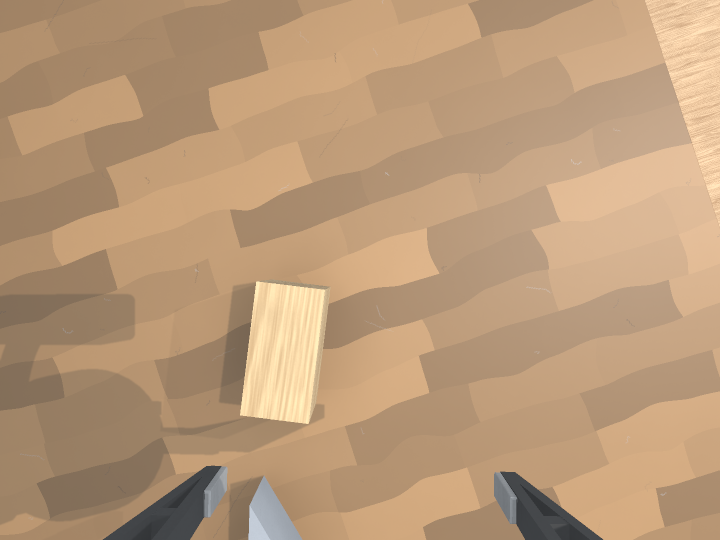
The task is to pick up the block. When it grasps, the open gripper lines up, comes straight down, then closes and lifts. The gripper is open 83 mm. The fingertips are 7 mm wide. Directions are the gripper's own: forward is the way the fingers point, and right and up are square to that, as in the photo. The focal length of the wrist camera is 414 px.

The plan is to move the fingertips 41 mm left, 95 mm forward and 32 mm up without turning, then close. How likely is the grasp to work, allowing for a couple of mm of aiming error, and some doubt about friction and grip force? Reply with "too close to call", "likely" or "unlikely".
likely

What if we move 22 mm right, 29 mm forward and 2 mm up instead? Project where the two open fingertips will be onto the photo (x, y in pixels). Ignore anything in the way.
(309, 435) and (528, 440)

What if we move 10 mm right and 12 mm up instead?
(259, 440) and (526, 446)
